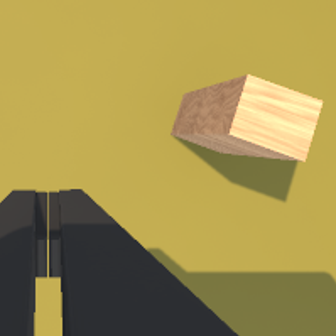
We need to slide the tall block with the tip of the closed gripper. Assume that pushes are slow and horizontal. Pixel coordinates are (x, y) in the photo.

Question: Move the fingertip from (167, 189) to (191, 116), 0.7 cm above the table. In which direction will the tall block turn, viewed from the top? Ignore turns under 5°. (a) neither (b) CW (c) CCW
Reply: b
